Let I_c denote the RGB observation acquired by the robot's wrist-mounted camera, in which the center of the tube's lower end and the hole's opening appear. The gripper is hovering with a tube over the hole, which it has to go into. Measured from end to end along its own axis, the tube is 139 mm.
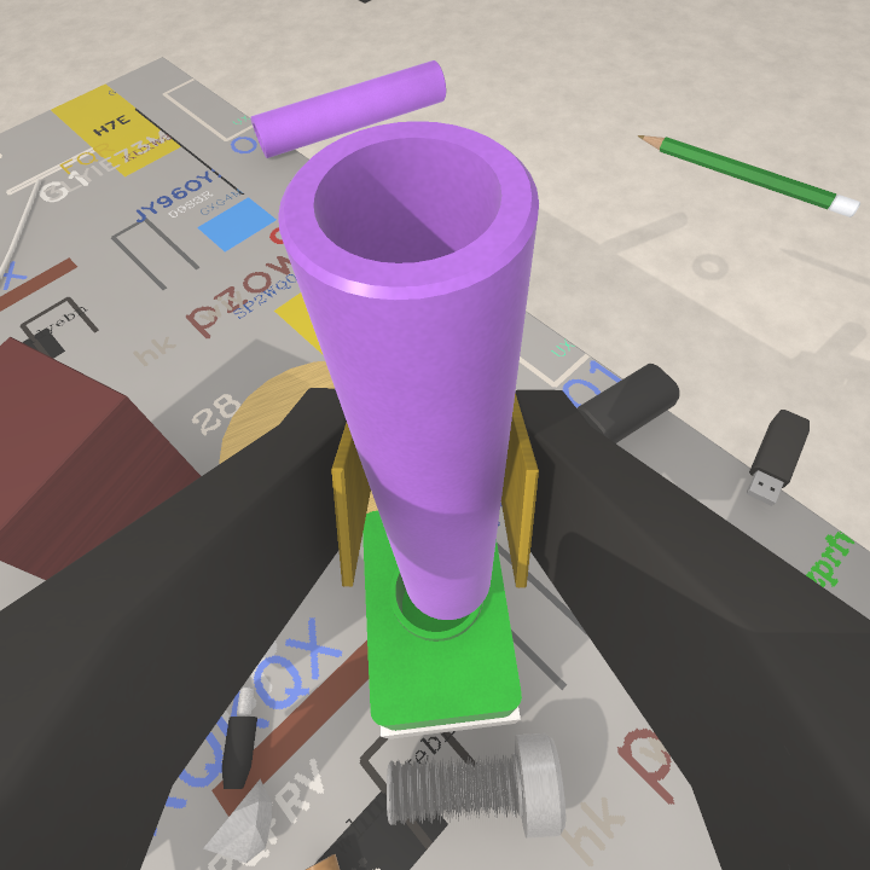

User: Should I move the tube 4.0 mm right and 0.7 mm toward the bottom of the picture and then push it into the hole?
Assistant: Not yet. That move goes the wrong way. Shift the tube 4.0 mm left and 0.7 mm toward the bottom of the picture. Then slide it straight in.
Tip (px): [447, 575]
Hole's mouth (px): [436, 588]
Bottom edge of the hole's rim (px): [436, 631]
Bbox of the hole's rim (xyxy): [395, 548, 478, 631]
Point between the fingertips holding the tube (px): [435, 441]
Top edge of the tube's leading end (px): [447, 534]
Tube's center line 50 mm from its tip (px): [441, 516]
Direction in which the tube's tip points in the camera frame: [0.04, 0.50, 0.87]
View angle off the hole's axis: 15 degrees
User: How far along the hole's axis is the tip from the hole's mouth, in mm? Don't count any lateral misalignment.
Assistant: Unclear when looking along the axis: about 10 to 31 mm. A look from the side would help.
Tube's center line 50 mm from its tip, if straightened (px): [441, 516]
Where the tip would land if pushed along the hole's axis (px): [448, 586]
